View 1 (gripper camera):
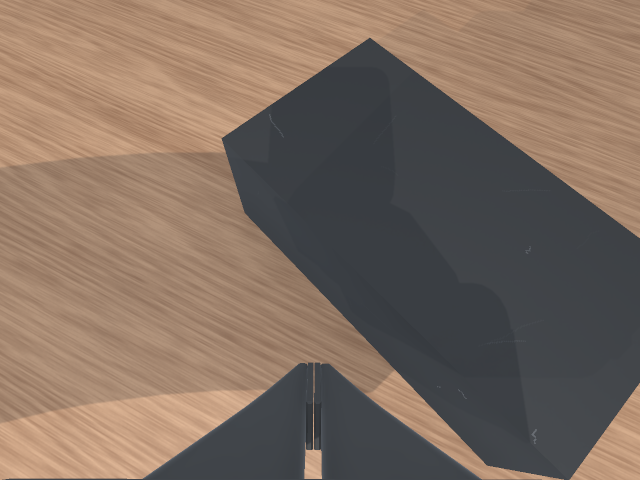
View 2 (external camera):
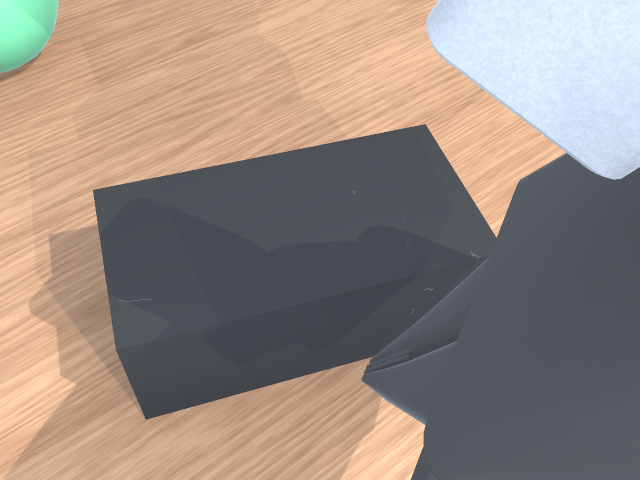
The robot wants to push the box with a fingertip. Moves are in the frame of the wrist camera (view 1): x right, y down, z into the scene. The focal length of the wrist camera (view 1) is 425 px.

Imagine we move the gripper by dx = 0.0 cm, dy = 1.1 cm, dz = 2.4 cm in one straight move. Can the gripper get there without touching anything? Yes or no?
Yes

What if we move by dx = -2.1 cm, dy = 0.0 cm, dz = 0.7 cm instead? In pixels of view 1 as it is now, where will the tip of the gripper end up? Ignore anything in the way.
[234, 373]

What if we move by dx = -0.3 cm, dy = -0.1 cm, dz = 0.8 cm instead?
[303, 369]

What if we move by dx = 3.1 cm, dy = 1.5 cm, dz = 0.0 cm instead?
[436, 442]

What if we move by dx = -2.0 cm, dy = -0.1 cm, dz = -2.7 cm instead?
[203, 426]

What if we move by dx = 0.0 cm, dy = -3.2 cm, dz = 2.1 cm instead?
[314, 253]

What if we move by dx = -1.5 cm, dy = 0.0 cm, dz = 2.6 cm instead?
[267, 354]
